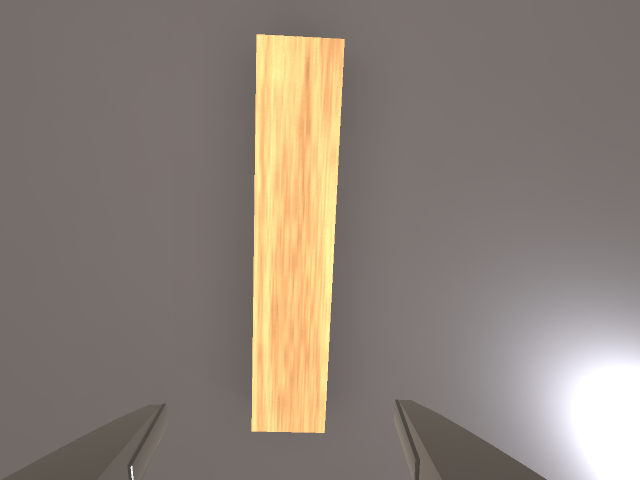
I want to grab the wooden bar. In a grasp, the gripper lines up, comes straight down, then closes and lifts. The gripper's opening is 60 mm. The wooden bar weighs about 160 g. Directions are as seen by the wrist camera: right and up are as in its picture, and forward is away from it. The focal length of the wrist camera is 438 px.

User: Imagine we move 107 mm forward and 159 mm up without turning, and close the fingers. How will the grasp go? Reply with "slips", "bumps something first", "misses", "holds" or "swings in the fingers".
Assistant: misses

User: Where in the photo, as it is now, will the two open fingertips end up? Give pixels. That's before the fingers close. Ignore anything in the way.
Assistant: [241, 17] and [359, 18]

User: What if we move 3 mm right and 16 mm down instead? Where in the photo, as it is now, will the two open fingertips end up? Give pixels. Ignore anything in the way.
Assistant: [179, 475] and [406, 470]

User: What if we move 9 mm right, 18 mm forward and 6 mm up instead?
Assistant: [218, 369] and [414, 366]
